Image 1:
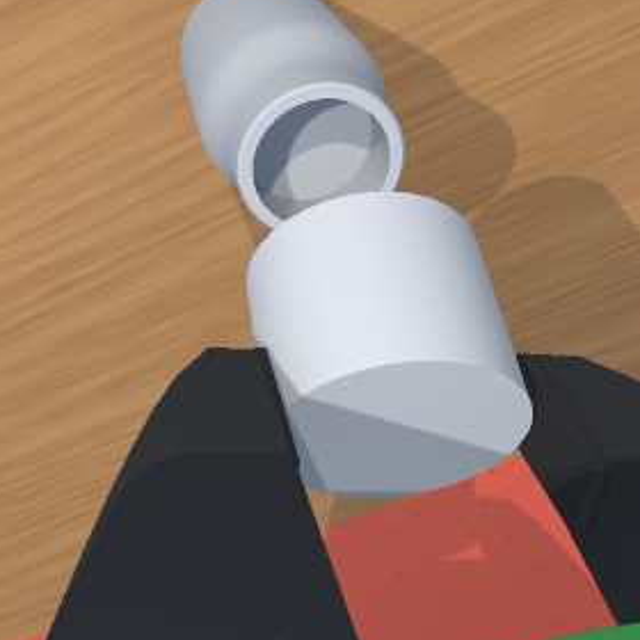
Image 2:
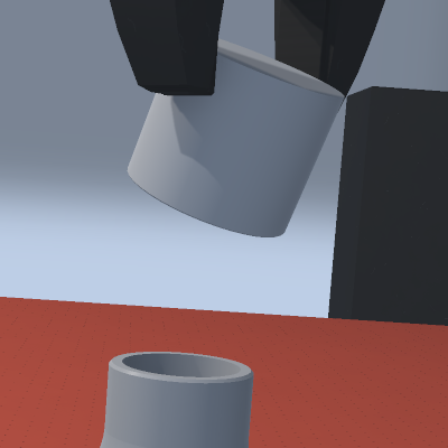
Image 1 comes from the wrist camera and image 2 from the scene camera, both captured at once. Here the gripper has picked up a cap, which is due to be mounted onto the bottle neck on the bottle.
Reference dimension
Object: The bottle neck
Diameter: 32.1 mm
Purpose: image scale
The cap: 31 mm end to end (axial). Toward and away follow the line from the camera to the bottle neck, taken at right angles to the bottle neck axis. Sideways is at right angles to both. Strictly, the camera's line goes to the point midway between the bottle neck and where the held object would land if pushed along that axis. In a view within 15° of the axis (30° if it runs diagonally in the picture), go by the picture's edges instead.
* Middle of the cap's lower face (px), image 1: (359, 271)
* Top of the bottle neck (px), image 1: (321, 165)
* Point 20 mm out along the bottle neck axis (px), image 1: (344, 206)
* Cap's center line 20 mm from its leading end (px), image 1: (382, 372)
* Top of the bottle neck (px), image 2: (181, 364)
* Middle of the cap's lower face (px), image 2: (206, 199)
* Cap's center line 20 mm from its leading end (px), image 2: (241, 112)
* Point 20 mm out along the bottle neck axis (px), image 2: (187, 274)
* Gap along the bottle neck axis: 0.0367 m
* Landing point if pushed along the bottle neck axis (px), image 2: (193, 368)
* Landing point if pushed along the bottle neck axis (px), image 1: (314, 185)

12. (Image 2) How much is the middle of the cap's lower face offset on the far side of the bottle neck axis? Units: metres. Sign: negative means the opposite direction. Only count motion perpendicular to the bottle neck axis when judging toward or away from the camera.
-0.0032

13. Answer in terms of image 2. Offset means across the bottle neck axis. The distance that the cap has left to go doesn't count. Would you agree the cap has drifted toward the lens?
Yes

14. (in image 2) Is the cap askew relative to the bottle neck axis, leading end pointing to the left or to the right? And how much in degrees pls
Left, 17 deg

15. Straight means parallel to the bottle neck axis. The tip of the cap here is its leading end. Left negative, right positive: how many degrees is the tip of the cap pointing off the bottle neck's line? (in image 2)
-17°

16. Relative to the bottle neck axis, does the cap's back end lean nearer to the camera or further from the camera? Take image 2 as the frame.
Nearer

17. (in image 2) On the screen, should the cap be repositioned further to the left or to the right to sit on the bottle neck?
It should be repositioned further to the left.

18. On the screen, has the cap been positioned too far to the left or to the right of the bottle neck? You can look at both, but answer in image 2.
It has been positioned too far to the right.

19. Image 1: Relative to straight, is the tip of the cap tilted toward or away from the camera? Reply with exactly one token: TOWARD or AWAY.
TOWARD

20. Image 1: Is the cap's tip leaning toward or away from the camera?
It's leaning toward the camera.
